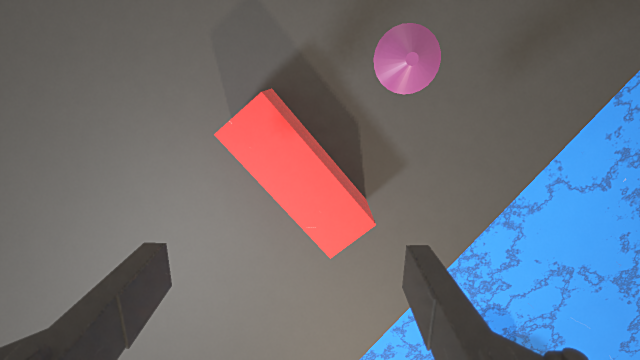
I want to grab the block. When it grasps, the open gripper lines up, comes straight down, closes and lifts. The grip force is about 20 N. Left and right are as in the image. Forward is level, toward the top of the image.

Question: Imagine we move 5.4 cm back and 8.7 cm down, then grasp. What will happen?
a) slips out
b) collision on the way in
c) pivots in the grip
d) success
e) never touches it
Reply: e
